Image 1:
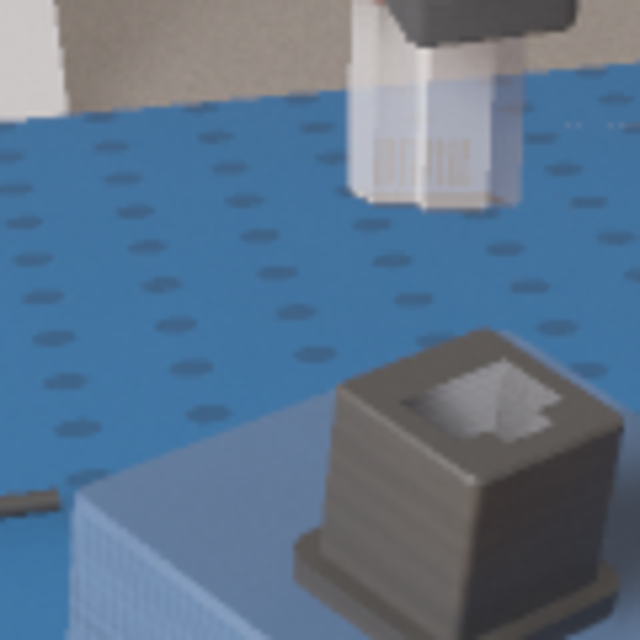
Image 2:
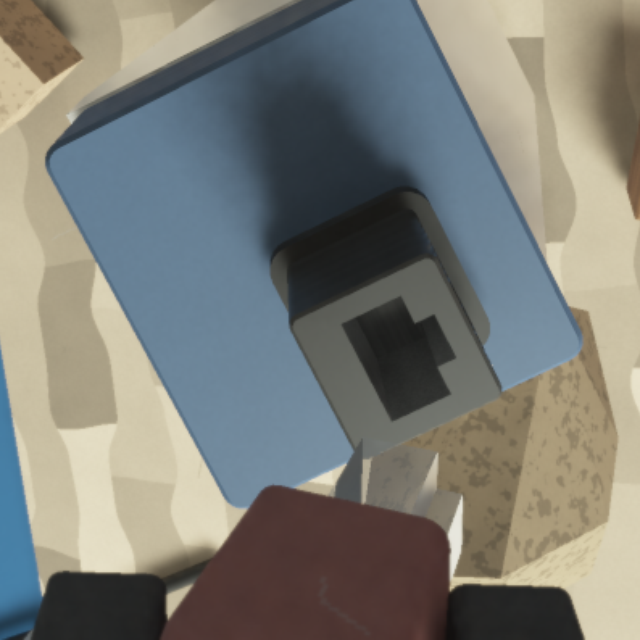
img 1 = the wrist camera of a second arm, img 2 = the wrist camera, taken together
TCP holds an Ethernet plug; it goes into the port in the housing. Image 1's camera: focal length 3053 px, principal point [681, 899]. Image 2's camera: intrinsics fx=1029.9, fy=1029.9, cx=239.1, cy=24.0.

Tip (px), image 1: [433, 199]
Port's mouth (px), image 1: [482, 400]
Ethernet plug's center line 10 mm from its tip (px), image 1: [437, 64]
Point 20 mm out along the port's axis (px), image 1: [514, 175]
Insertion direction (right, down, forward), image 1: [-0.17, 0.75, 0.65]
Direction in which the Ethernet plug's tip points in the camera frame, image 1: [-0.06, 0.93, 0.36]
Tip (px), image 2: [399, 506]
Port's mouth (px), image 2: [396, 359]
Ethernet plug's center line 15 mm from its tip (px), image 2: [351, 610]
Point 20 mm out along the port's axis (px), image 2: [424, 463]
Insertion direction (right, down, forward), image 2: [0.03, -0.12, 0.99]
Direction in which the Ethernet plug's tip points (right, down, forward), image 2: [0.38, -0.08, 0.92]
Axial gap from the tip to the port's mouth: 17 mm
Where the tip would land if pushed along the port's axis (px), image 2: [379, 410]
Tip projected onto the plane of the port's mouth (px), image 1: [409, 391]
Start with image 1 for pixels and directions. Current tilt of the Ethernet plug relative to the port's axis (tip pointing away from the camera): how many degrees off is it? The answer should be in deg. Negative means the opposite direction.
-20
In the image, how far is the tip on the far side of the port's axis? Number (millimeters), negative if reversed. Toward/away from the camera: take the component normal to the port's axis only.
0
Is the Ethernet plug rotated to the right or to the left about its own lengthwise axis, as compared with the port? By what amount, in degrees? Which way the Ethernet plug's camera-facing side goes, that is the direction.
Left, 27°
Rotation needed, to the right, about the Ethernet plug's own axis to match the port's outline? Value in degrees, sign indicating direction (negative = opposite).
+27
